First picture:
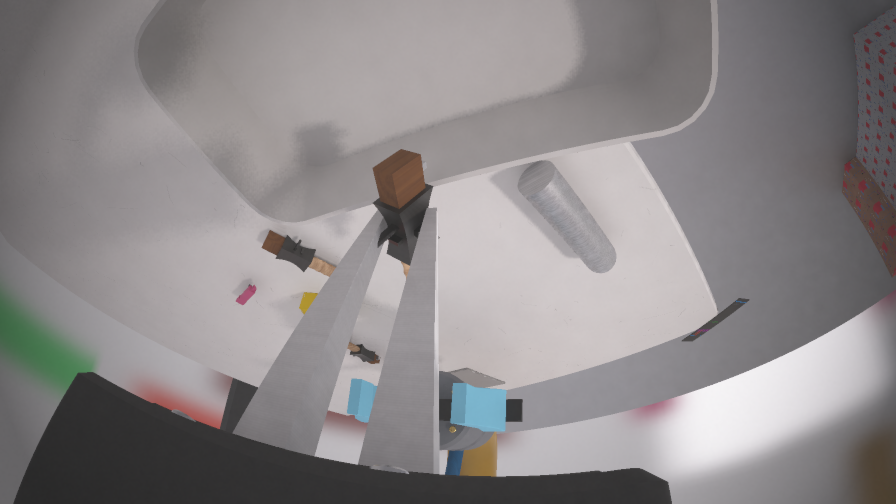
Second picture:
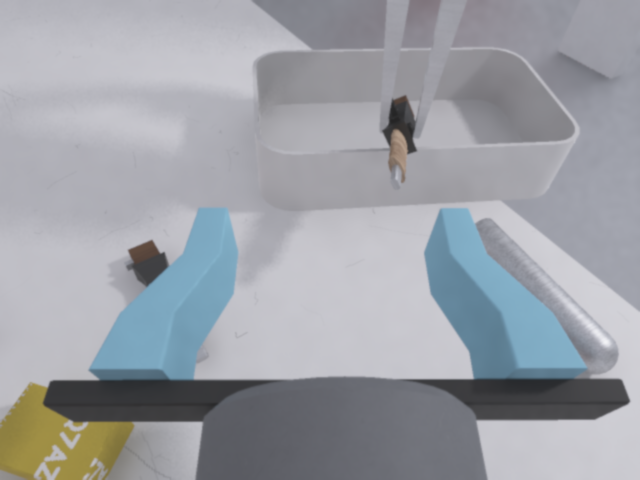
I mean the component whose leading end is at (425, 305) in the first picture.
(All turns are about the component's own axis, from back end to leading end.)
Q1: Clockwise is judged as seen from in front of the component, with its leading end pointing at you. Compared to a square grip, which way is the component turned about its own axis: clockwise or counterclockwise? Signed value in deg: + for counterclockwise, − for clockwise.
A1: 32
